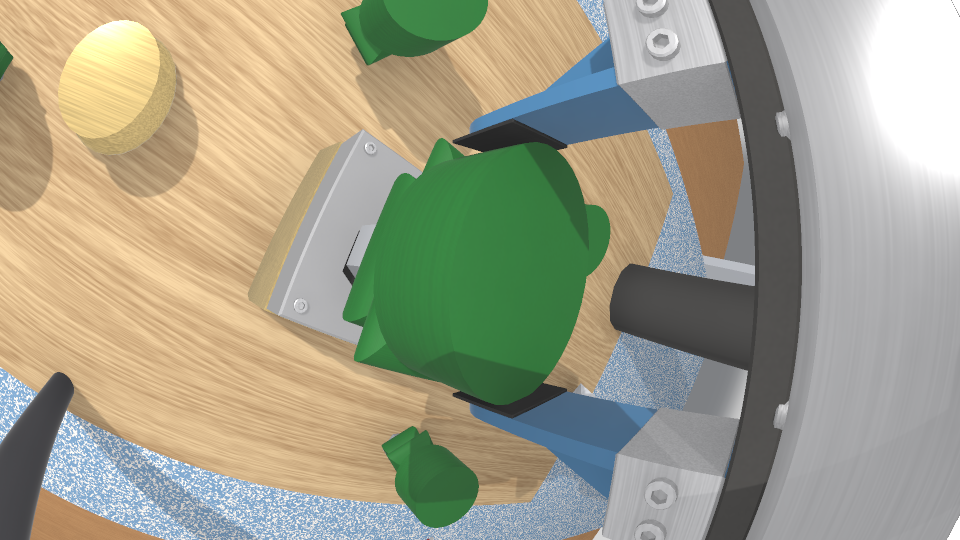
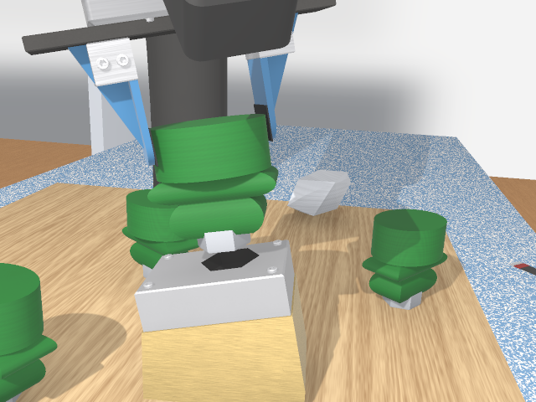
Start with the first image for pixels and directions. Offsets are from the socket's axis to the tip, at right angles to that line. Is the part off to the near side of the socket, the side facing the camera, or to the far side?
near

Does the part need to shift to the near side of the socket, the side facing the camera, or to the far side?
far

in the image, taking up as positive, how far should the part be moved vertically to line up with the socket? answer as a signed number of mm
-2.4 mm

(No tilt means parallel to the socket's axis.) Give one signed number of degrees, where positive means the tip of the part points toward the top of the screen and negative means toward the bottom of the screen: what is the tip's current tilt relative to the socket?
3

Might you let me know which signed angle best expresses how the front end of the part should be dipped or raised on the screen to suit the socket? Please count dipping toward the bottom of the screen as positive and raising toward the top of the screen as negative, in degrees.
+3°

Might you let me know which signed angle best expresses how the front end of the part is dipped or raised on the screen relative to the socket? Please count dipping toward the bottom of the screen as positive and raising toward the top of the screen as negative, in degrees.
-3°

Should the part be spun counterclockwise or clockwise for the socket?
Clockwise
